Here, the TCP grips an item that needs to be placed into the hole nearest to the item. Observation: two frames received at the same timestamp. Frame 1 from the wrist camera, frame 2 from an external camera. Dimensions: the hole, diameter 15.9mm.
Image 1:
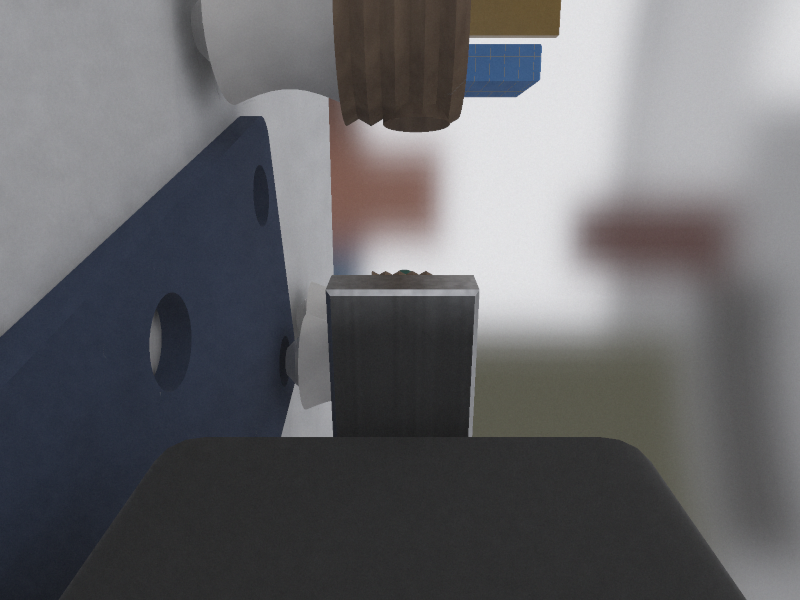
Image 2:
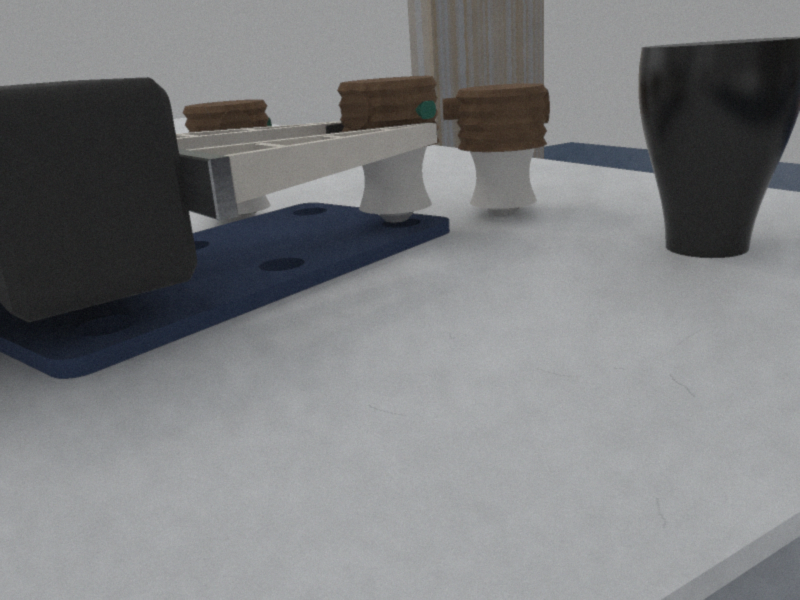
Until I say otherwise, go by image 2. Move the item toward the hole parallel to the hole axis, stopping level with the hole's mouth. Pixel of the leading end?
x=396, y=223

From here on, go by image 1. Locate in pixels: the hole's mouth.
x=285, y=361

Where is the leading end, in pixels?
x=288, y=361

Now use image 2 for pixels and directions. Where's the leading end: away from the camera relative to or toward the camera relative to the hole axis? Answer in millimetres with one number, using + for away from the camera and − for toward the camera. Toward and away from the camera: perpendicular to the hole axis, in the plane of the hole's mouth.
-0.4

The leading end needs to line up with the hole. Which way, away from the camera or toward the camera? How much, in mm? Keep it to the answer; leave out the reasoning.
away, 0.4 mm

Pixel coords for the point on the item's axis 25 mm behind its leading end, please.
x=392, y=157

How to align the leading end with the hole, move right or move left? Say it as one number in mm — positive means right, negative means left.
+1.9

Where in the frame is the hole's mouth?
x=401, y=222

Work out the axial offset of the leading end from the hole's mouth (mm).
1.5 mm

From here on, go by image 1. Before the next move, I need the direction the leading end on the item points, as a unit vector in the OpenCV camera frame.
[-1.00, 0.00, 0.00]

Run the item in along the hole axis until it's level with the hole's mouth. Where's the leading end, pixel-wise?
x=283, y=361

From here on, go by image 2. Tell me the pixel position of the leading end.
x=396, y=219

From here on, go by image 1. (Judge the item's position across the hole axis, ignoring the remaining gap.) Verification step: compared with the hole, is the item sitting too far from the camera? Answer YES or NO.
NO
